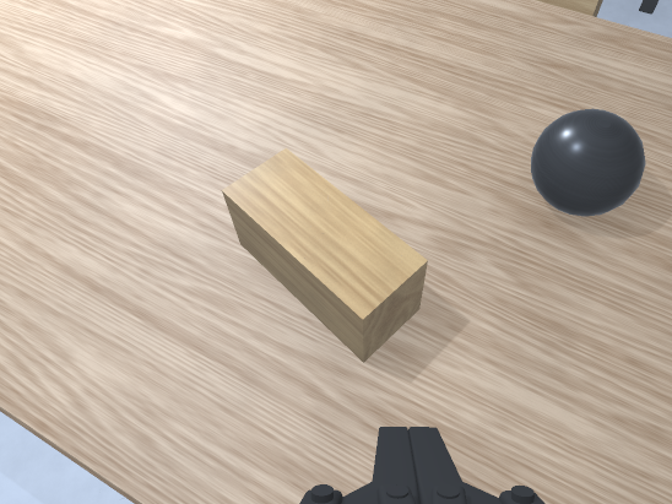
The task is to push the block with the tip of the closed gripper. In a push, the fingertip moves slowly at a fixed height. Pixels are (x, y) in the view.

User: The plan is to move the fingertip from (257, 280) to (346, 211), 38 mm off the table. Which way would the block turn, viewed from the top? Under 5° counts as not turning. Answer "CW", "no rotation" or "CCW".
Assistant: CW
